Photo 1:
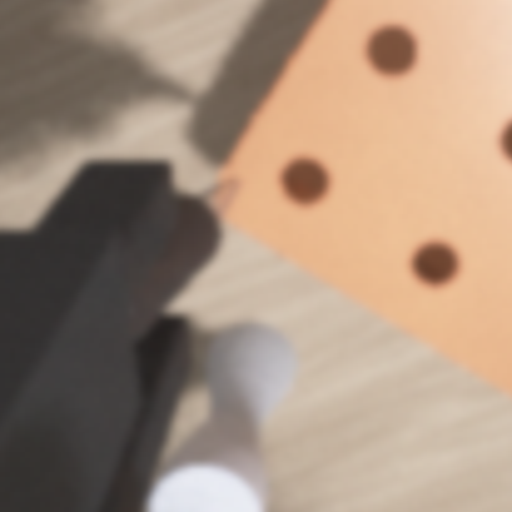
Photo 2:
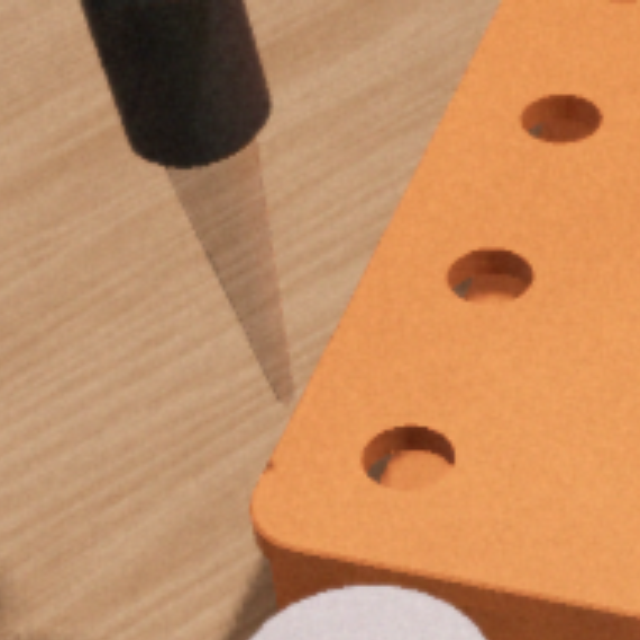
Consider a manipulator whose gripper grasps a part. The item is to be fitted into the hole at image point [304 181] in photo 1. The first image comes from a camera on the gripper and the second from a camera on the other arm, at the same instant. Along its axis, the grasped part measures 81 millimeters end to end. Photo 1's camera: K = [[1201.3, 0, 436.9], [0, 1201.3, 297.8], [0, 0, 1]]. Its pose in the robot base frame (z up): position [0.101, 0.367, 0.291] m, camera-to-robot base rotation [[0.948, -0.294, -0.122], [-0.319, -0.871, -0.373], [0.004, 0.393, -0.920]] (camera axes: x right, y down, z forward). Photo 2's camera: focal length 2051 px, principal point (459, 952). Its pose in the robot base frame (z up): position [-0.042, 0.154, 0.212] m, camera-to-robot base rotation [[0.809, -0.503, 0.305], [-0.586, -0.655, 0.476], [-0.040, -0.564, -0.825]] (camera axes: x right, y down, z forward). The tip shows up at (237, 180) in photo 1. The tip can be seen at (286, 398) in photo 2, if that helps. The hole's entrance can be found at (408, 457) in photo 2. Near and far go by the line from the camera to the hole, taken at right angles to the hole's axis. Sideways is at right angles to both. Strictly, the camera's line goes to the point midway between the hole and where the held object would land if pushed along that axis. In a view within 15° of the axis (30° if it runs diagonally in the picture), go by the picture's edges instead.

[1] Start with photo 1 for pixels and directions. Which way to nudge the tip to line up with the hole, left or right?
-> right
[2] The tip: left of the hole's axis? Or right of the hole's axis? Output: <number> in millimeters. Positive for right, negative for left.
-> -12.5
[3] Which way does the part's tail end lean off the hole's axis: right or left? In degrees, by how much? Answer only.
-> 7.8° left
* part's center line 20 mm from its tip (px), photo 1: (207, 208)
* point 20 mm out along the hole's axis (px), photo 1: (294, 213)
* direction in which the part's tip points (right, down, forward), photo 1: [0.13, -0.35, 0.93]
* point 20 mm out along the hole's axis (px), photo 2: (396, 311)
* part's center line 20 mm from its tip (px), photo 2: (238, 243)
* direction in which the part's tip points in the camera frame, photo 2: [0.18, 0.56, 0.81]
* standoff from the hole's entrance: 9.5 mm
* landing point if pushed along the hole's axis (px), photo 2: (295, 464)
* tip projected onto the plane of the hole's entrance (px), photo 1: (244, 166)
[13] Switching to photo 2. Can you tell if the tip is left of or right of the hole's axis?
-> left
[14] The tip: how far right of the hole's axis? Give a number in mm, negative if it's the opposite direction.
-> -12.7
